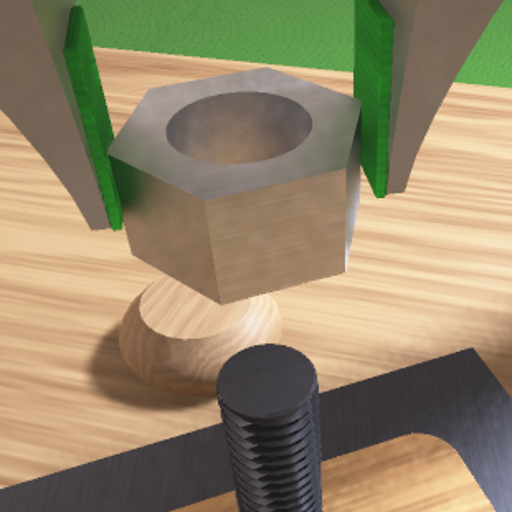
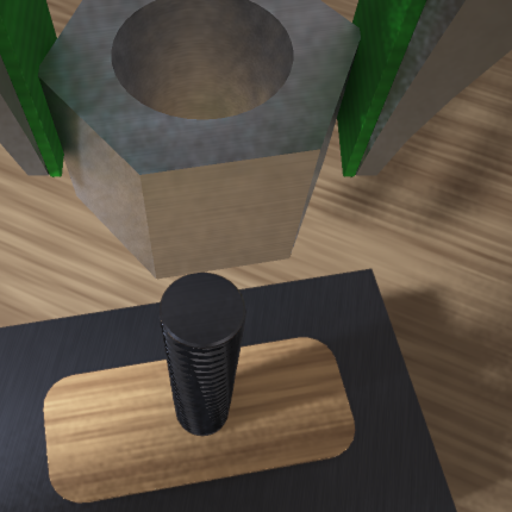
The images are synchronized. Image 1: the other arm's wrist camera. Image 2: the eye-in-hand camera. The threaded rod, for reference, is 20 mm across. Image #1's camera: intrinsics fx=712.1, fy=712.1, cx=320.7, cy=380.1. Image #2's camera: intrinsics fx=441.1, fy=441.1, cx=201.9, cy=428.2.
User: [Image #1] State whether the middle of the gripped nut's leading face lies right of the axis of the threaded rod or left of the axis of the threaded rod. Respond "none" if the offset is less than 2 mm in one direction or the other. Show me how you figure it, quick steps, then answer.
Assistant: Leading end at (250, 228), threaded rod at (266, 377)
Gap along the axis ≈ 33.9 mm
Pushed straight on, it lands at (266, 376)
Its miss has a component of 0.0 px left
Scale that way ≈ 5.27 px/mm
Offset = 0.0 / 5.27 = 0.0 mm
Final answer: none
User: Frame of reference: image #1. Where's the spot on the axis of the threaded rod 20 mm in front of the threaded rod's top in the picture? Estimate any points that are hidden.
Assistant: (258, 296)
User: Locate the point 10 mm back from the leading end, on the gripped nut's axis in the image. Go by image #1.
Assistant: (244, 170)
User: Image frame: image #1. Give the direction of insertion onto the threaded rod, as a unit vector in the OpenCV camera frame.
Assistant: [0.02, 0.68, 0.74]
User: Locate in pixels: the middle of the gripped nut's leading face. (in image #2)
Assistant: (202, 179)
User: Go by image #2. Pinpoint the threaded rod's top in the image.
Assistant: (202, 307)
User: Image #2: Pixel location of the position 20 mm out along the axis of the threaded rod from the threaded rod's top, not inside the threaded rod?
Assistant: (202, 244)
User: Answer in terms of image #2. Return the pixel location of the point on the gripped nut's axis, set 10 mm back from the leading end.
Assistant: (202, 113)
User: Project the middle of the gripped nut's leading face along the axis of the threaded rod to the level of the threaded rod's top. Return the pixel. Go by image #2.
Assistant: (202, 307)
